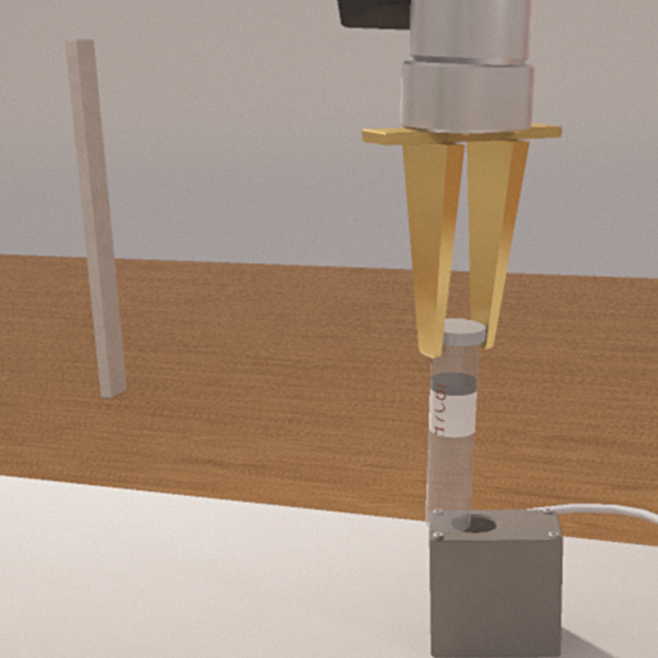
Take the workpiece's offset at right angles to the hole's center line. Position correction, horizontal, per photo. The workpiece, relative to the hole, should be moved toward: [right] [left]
Right

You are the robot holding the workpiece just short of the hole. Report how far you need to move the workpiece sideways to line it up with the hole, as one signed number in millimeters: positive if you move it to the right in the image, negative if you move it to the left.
+16.2 mm

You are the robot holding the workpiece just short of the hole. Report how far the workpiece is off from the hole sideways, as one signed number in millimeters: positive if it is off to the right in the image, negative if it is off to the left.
-16.2 mm

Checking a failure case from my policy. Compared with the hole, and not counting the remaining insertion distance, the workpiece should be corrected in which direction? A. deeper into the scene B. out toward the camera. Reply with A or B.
A

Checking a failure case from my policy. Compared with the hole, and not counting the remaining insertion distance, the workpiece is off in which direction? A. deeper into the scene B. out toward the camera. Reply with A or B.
B

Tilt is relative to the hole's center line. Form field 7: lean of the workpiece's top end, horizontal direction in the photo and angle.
Right, 3°

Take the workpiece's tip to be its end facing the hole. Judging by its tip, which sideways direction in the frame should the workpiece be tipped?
Right

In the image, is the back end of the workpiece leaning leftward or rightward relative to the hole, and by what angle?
Rightward, 3°

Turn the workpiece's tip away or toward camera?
toward
